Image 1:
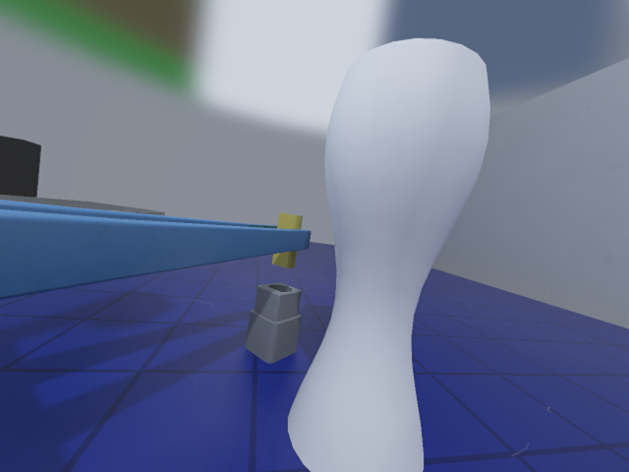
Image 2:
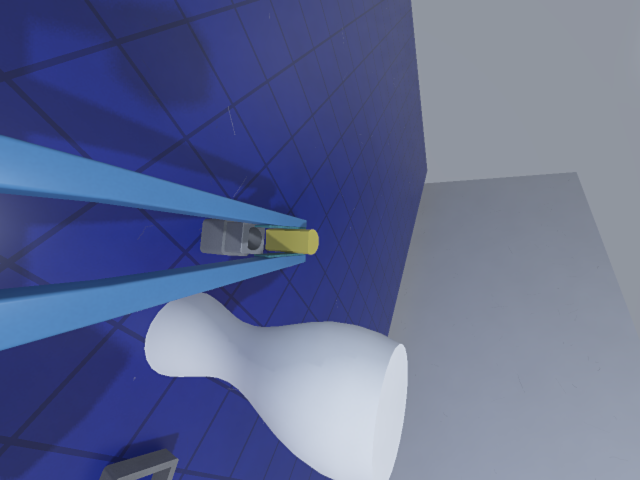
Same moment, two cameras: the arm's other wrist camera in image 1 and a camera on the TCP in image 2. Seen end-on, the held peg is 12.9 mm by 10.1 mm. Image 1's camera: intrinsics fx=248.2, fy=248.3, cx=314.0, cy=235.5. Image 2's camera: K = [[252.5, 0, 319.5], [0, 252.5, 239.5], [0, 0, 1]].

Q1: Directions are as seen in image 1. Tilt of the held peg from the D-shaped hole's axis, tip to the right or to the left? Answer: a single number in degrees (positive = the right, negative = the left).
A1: 0
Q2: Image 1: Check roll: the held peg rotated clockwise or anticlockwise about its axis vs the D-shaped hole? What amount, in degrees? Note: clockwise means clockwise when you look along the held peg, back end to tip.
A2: anticlockwise, 5 degrees
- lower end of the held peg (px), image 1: (283, 265)
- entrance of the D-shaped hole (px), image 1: (279, 288)
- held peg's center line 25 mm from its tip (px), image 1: (290, 220)
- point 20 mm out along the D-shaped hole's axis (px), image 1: (284, 252)
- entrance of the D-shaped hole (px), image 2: (254, 238)
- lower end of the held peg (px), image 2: (270, 239)
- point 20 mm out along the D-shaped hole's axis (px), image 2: (279, 239)
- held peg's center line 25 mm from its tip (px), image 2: (306, 241)
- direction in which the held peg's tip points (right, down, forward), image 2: [-0.85, -0.04, 0.52]
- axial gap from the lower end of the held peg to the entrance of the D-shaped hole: 12.7 mm
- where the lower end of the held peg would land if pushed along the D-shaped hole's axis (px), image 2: (254, 238)
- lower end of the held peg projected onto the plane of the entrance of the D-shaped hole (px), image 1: (280, 287)
